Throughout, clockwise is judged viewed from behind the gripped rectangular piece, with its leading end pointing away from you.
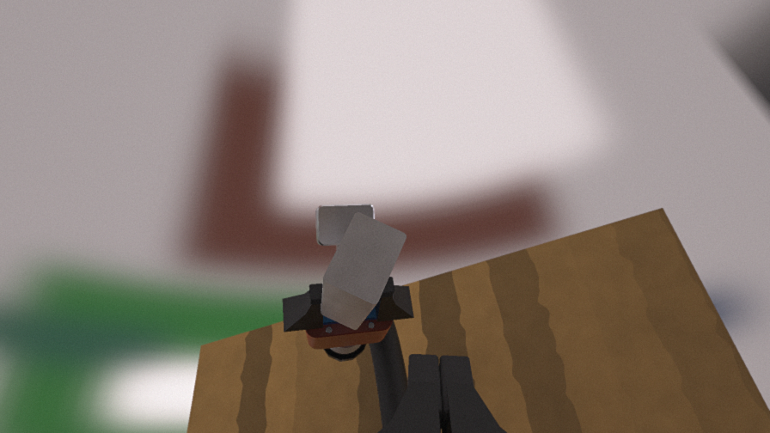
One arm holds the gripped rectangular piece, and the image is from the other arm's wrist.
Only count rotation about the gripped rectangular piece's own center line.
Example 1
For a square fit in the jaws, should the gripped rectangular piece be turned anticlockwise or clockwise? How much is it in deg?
31° clockwise

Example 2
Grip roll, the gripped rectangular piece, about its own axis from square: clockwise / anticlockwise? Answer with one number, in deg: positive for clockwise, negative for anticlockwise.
-31

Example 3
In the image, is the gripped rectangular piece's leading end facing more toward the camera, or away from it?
toward
